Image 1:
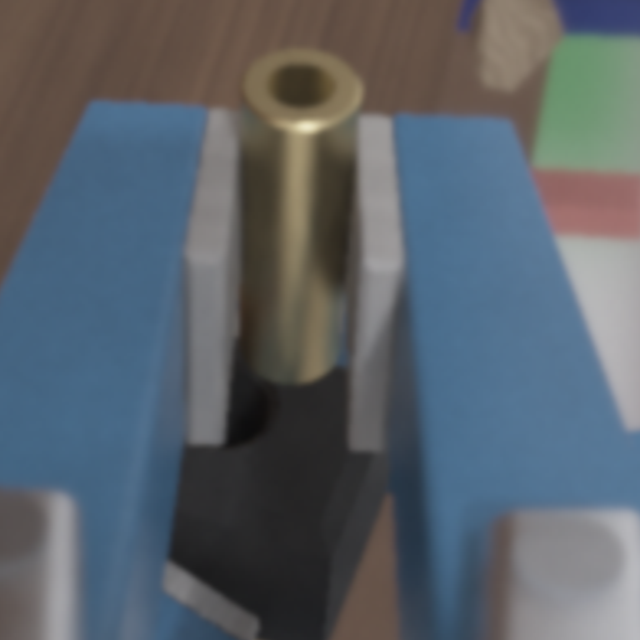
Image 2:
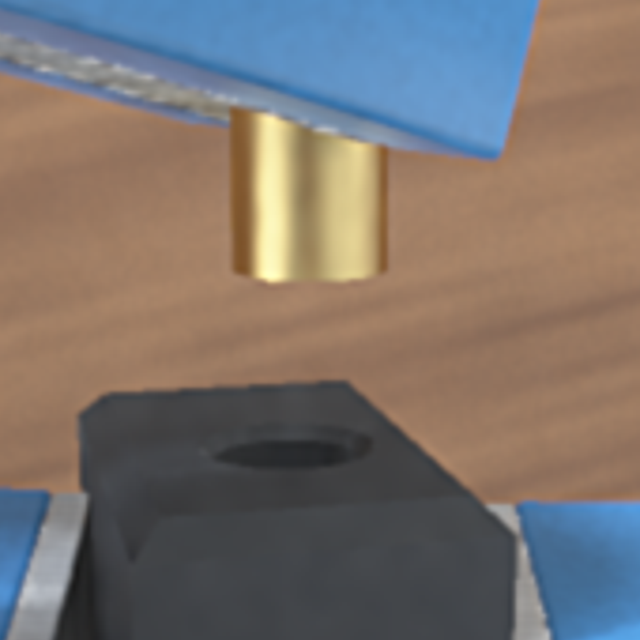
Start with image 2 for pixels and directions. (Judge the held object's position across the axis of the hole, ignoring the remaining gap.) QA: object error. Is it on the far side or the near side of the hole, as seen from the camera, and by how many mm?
Near side, 5 mm
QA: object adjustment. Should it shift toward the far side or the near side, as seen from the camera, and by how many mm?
Far side, 5 mm
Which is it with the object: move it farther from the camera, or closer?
Move it farther from the camera, 5 mm.
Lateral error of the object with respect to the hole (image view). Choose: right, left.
Right
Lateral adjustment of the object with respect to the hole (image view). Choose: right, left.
Left
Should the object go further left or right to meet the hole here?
left
